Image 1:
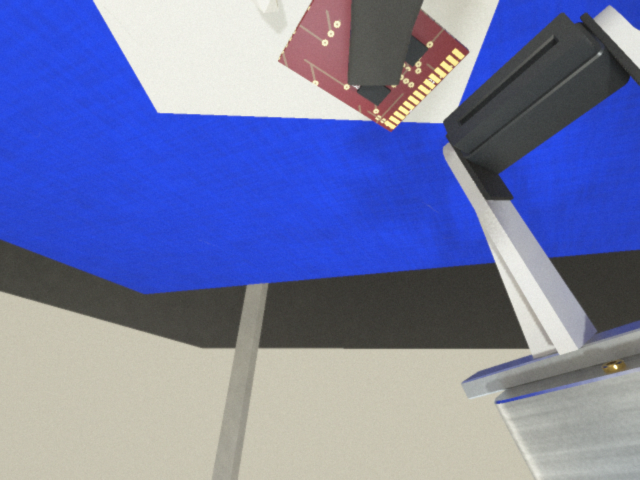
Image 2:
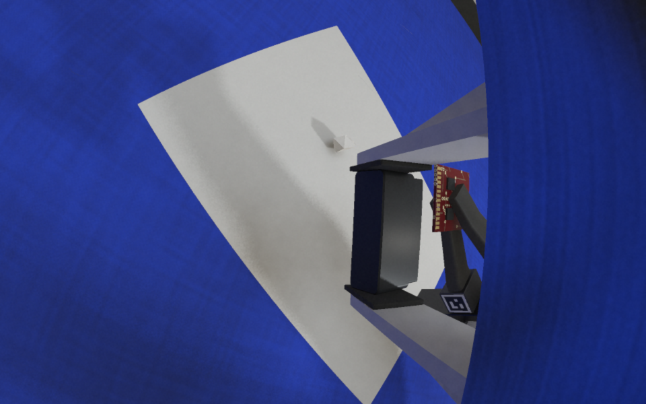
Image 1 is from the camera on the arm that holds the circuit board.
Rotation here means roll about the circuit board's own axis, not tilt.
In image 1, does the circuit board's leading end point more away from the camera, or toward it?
Away
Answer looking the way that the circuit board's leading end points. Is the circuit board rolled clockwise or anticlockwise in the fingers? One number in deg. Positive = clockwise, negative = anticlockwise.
-11
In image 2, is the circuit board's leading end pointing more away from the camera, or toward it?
Toward
